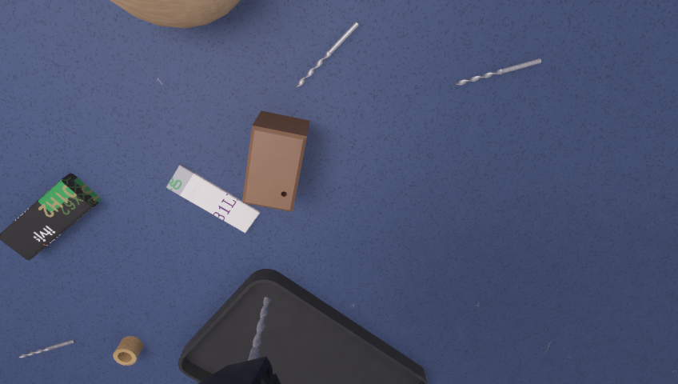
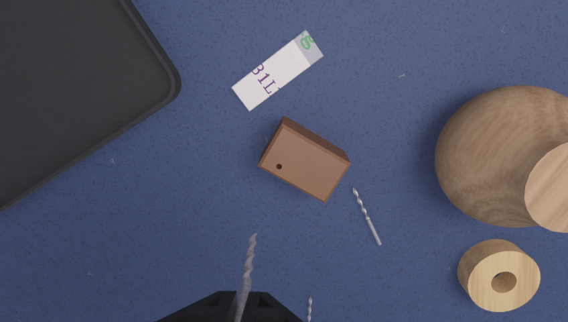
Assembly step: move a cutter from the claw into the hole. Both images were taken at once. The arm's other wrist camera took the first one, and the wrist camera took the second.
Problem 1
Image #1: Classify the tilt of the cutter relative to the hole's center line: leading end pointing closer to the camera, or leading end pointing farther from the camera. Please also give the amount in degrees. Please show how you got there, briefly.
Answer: Leading end at [267, 299]
30 mm back along its center line: [254, 353]
If it were straight, that would be at [256, 355]
The difference has a component of 1.8 px closer to the camera
At about 2.08 px/mm, that's 1.8 / 2.08 = 0.9 mm
Its back end leans asin(0.9 / 30) = 2° that way, so its leading end points farther from the camera
So: Farther, 2°

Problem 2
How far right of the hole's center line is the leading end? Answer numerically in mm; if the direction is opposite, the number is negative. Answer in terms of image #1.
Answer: 3.3

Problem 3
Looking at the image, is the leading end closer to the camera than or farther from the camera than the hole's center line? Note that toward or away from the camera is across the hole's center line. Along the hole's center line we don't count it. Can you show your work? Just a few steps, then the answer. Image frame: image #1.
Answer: Image #1: leading end at [267, 299], hole at [284, 194]
Image #2: leading end at [253, 235], hole at [278, 166]
Let g be the gap along the axis, d the offset away from image #1's camera, and s the offset to the right in image #1
s ≈ 3.3 mm
In image #1 it looks 44.1 mm out along the axis: 0.45 g + 0.89 d - 0.01 s = 44.1
In image #2 it looks 27.4 mm out along the axis: 0.3 g - 0.39 d + 0.87 s = 27.4
Solving: g = 88.2 mm, d = 5.0 mm
So: Farther
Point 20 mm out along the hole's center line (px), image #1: [280, 209]
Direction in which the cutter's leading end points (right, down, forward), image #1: [0.00, -0.40, 0.92]
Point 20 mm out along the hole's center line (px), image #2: [277, 177]
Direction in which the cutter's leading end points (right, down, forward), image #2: [-0.01, -0.27, 0.96]
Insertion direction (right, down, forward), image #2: [0.03, -0.28, 0.96]
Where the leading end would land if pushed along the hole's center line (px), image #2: [269, 167]
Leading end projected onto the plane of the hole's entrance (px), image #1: [287, 202]
